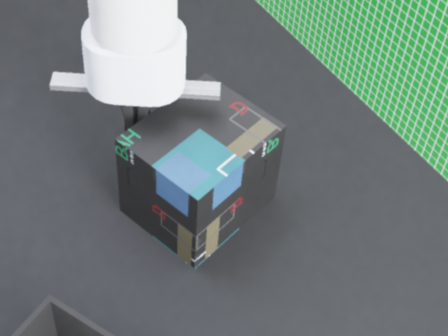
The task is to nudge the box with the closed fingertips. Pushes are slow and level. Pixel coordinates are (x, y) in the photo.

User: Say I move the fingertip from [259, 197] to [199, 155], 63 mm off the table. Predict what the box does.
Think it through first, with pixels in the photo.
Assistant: In the photo, it goes mostly left.
The center of mass is at [200, 169]. Projected to the push's height, it's at [200, 155].
The push's line passes through the center of mass.
Pushing left, through the center of mass, slides it with almost no turn.
Answer: It slides along with almost no turn.
